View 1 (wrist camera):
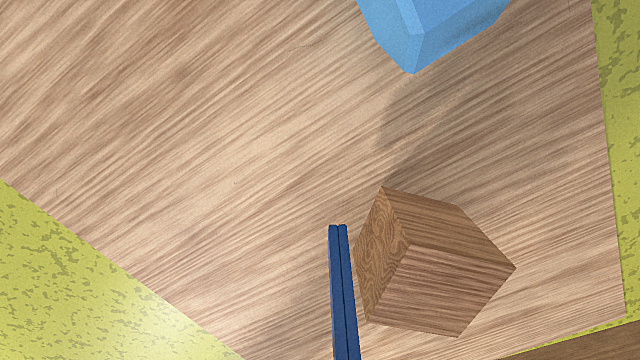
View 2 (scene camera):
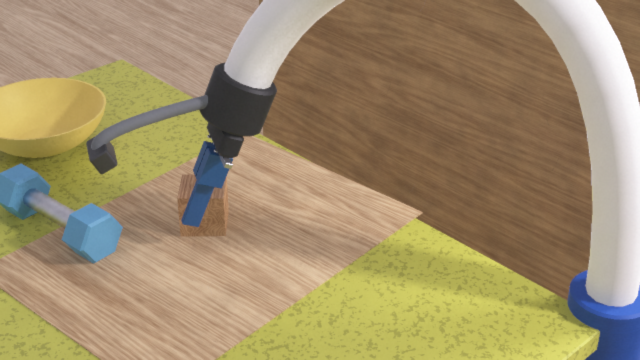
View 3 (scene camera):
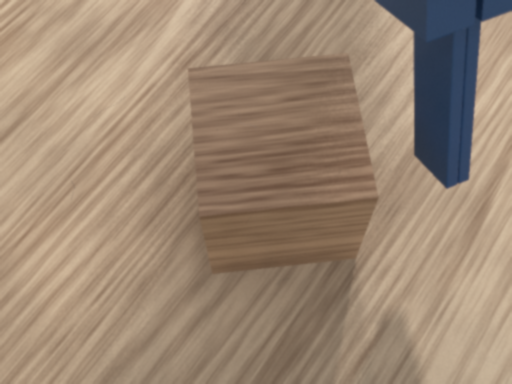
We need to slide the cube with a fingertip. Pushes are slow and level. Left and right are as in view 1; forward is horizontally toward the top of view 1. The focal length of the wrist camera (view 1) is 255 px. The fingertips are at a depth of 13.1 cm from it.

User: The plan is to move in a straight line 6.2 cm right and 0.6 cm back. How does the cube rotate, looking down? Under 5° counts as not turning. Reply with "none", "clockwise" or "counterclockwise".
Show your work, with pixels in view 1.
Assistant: The push goes from (336, 233) to (452, 240).
In view 1, it goes mostly right.
The center of mass is at (417, 257). Projected to the push's height, it's at (423, 269).
The push's line passes above the center of mass.
Pushing right, above the center of mass, turns it clockwise.
Answer: clockwise

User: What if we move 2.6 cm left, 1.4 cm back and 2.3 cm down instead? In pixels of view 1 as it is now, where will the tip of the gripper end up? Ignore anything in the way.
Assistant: (290, 227)

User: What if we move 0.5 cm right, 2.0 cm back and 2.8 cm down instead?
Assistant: (340, 230)
